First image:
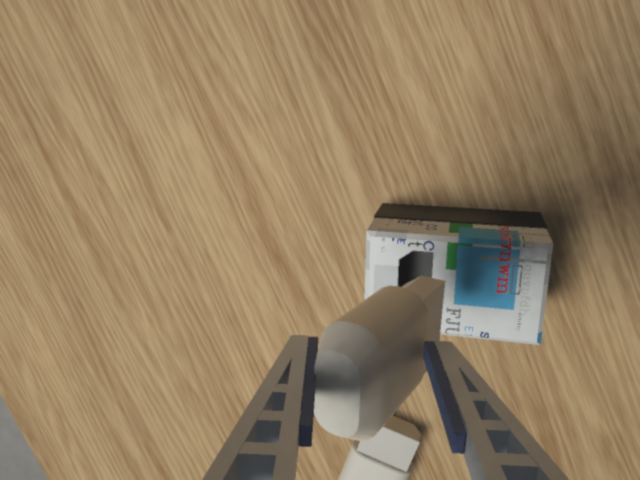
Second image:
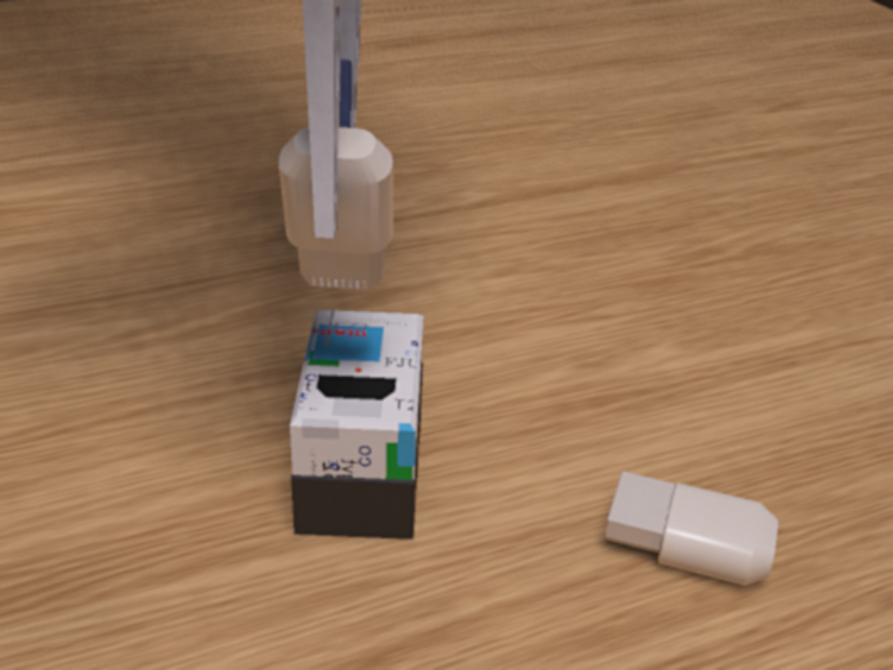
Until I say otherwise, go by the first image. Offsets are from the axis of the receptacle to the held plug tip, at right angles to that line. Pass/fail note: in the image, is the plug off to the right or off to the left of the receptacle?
Off to the right
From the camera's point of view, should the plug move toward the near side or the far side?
Toward the far side.
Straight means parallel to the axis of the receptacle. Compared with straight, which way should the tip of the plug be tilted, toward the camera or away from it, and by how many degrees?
Away from the camera, 3°
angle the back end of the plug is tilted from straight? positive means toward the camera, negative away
-3°
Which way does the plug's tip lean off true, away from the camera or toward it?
Toward
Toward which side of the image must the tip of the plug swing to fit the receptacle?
Left
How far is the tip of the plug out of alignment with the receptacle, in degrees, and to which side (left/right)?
17 degrees, right
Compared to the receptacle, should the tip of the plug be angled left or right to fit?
Left.
